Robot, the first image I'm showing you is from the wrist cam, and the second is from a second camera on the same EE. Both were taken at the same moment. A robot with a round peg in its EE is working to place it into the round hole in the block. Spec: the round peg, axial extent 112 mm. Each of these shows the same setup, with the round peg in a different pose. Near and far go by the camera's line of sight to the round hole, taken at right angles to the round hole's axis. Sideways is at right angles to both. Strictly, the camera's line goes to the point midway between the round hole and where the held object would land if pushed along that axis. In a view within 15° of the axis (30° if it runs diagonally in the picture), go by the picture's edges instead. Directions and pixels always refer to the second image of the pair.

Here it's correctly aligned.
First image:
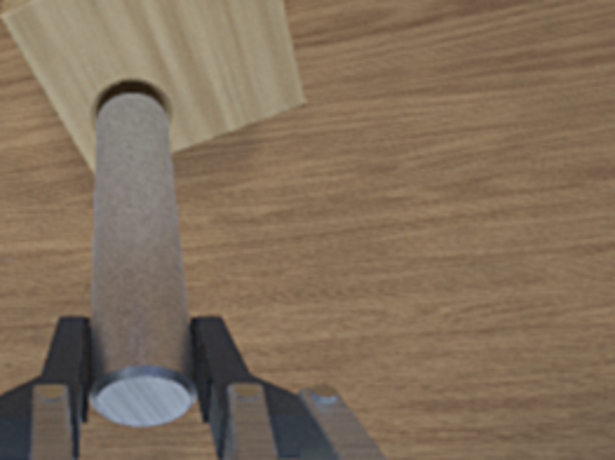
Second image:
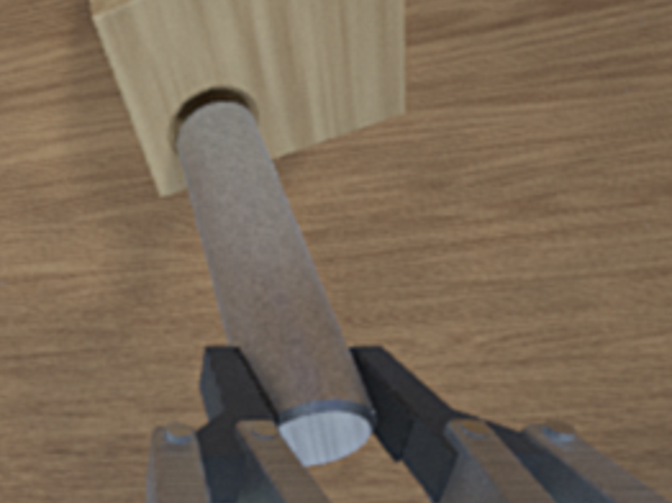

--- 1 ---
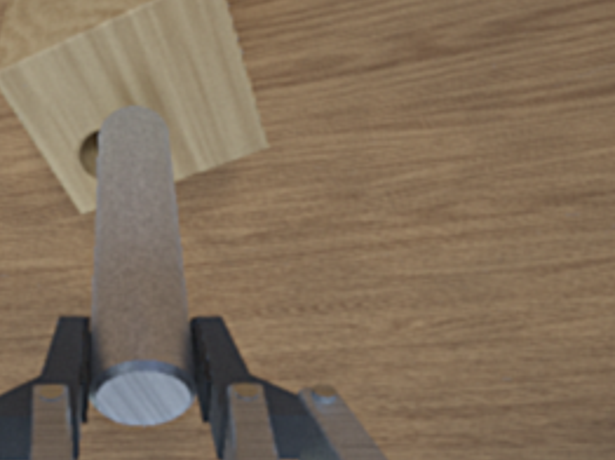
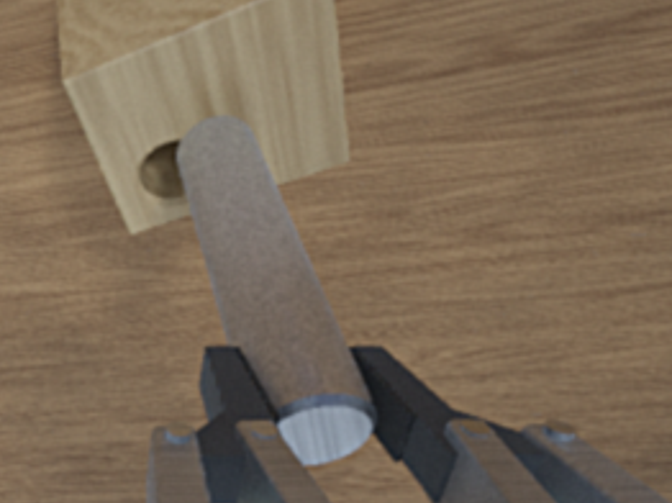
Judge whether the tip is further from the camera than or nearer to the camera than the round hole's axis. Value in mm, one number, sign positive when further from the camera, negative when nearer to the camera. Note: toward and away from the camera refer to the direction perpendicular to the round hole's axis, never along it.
-12.9
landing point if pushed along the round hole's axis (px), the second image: (208, 130)

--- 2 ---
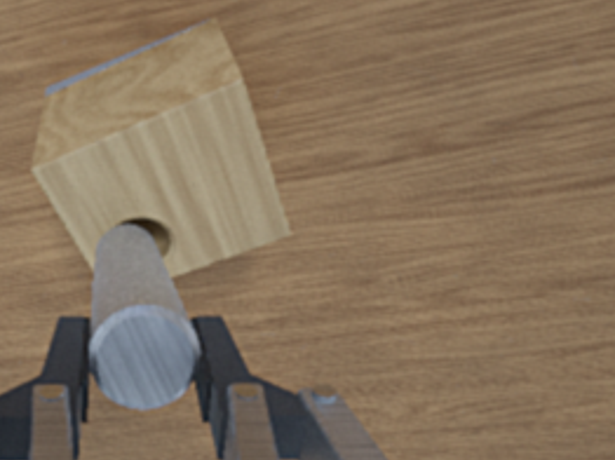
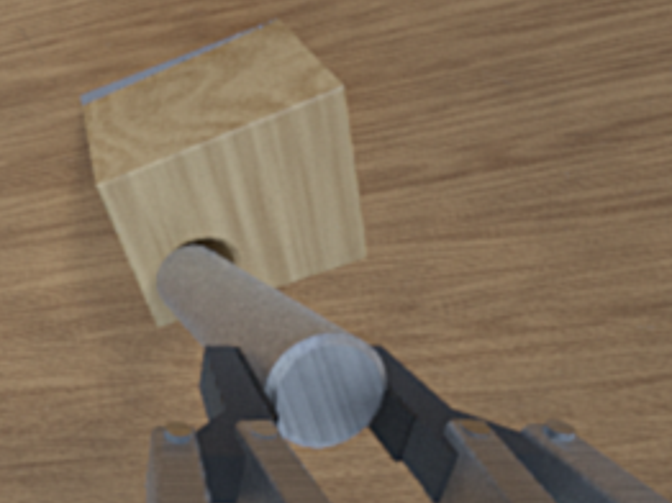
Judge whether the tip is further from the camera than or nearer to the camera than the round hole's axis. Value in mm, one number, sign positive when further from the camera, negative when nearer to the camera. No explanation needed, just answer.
-3.0
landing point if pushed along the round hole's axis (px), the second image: (185, 268)

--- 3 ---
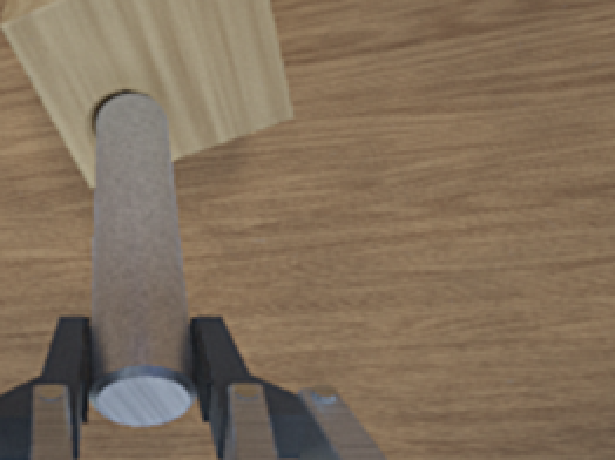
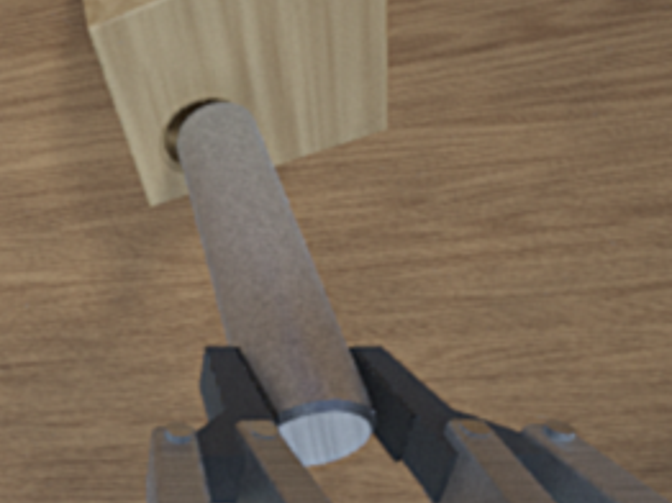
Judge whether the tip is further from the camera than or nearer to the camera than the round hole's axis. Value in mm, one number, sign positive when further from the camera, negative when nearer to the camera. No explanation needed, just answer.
-3.7
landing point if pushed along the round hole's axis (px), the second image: (211, 124)

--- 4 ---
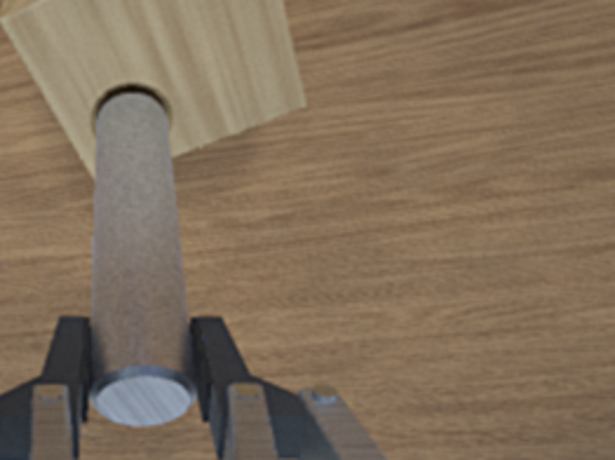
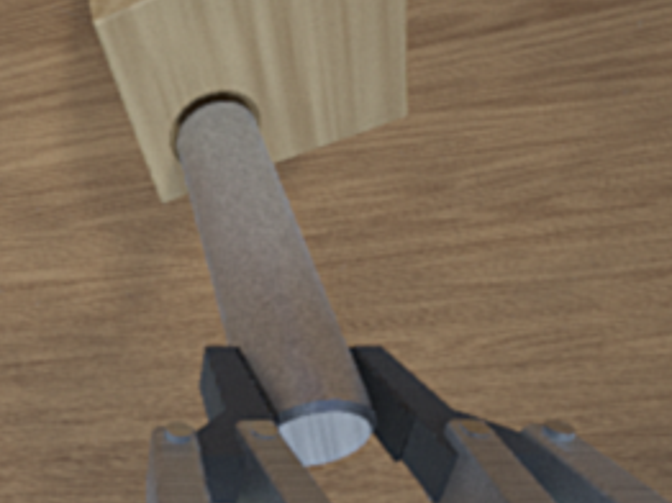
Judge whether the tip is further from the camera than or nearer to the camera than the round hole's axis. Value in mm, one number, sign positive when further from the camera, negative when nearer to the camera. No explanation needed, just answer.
0.0
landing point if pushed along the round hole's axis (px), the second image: (214, 132)
